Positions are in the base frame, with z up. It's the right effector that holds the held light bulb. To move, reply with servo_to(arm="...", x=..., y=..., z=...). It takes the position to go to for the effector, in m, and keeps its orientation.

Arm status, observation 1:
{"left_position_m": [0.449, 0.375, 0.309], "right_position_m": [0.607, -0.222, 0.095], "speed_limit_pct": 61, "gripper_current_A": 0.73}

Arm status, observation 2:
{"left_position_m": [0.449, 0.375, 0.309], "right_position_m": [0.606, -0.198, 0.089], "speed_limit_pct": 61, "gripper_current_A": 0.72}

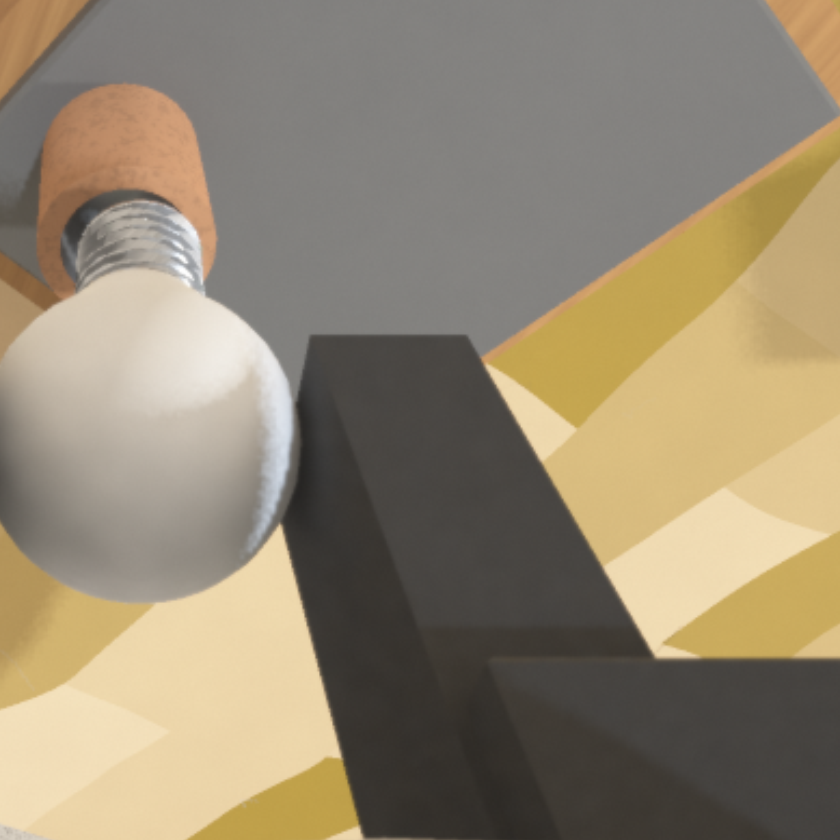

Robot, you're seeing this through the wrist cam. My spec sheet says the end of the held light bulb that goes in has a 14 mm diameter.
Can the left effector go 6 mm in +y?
servo_to(arm="left", x=0.449, y=0.381, z=0.309)

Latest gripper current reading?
0.72 A
